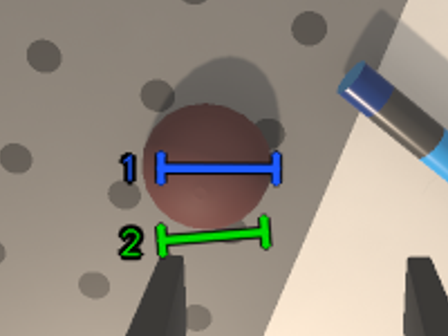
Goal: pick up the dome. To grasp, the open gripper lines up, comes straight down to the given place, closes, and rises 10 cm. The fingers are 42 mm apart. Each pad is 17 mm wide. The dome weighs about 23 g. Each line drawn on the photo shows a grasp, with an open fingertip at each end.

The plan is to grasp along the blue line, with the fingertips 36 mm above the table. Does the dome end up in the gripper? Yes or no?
No
